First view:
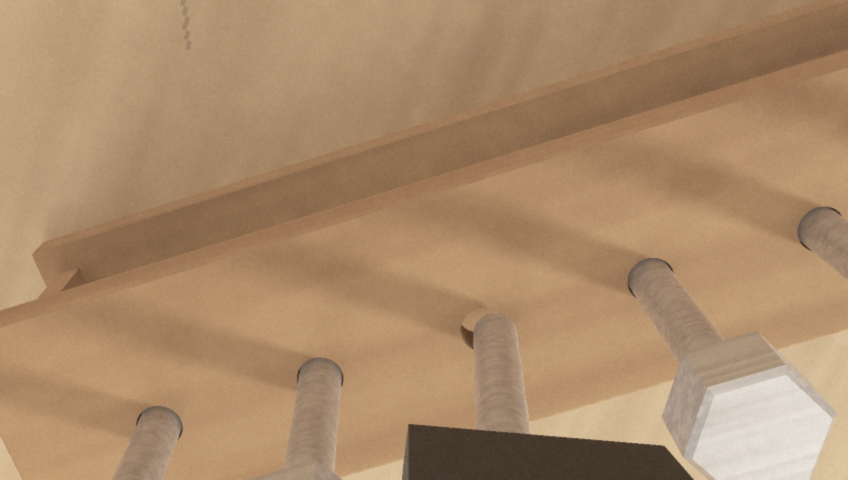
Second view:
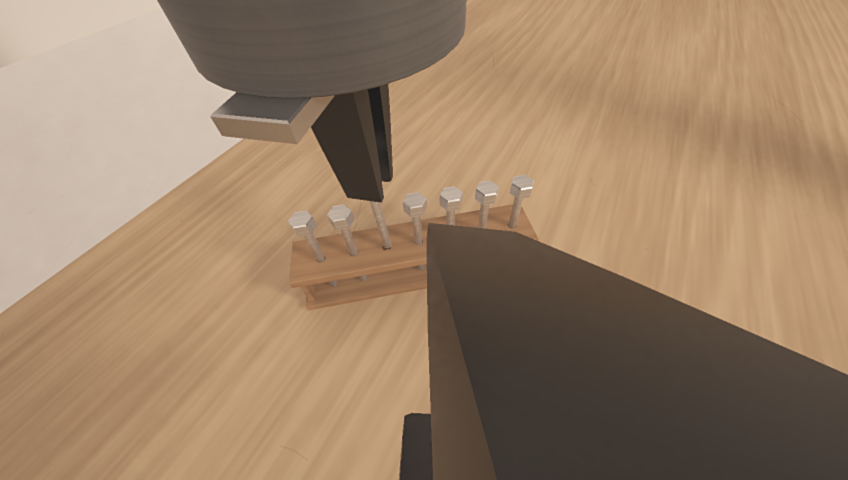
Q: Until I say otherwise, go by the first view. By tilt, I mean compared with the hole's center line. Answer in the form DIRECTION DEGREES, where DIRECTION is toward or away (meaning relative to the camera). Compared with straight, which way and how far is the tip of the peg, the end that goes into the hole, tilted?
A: away 4

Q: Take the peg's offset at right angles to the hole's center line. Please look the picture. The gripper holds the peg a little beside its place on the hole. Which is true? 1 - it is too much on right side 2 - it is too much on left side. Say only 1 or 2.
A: 1

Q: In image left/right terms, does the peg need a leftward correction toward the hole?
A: Yes

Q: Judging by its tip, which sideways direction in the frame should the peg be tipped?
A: Left
